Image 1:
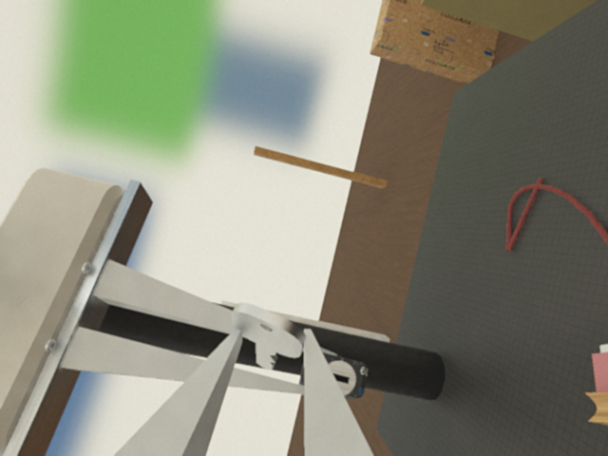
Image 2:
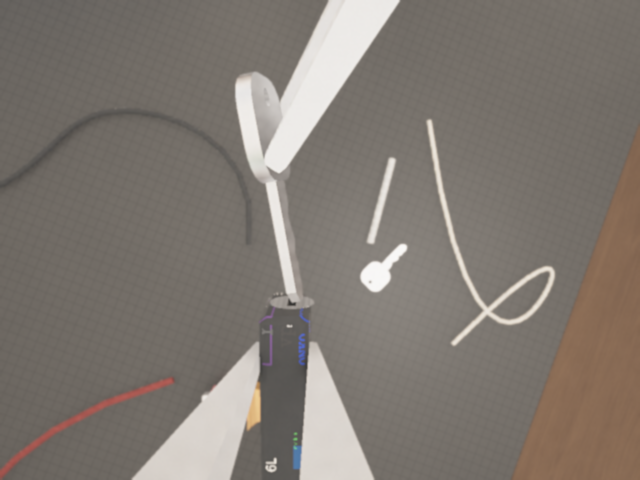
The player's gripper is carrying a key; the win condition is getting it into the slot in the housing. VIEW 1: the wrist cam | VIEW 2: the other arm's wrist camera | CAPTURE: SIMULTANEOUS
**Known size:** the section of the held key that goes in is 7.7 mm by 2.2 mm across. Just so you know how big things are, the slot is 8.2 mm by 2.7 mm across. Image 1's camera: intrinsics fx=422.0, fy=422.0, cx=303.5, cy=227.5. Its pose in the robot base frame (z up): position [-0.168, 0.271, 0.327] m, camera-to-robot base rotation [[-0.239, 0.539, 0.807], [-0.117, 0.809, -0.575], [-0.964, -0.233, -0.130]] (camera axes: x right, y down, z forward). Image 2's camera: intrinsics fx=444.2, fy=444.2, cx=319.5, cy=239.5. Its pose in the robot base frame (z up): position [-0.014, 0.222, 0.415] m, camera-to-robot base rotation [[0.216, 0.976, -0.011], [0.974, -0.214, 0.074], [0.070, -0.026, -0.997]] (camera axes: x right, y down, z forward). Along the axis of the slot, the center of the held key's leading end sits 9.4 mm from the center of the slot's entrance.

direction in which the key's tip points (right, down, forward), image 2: [0.17, 0.98, 0.14]
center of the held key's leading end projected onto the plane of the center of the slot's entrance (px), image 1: (267, 368)

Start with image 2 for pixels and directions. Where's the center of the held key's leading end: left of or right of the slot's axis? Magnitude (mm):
right, 1 mm

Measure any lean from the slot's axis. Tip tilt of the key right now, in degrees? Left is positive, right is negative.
-10°

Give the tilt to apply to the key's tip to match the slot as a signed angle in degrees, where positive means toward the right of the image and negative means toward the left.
-10°
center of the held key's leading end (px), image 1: (266, 366)
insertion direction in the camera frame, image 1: [-0.03, 0.39, 0.92]
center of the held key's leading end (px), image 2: (297, 300)
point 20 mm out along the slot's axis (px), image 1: (344, 374)

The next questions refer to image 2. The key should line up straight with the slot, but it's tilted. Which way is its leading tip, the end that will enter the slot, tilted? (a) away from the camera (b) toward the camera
b

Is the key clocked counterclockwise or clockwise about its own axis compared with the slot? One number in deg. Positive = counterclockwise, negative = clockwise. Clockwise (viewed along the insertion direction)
-10

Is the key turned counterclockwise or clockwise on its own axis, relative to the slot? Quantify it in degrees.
clockwise, 10°
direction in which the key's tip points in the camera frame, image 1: [-0.09, 0.54, 0.84]
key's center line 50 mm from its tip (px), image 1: (268, 320)
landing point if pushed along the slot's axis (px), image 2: (297, 337)

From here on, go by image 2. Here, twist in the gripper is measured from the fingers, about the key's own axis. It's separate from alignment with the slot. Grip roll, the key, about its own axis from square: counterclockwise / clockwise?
clockwise
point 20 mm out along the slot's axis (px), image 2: (292, 238)
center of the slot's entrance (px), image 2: (292, 302)
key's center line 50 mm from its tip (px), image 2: (258, 88)
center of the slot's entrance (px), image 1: (339, 378)

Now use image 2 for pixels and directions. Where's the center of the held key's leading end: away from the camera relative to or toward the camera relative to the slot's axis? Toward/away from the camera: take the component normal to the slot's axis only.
toward

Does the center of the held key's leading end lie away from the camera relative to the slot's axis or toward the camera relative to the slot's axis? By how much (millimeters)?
toward, 29 mm

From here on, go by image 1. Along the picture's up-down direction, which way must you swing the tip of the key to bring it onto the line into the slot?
Upward
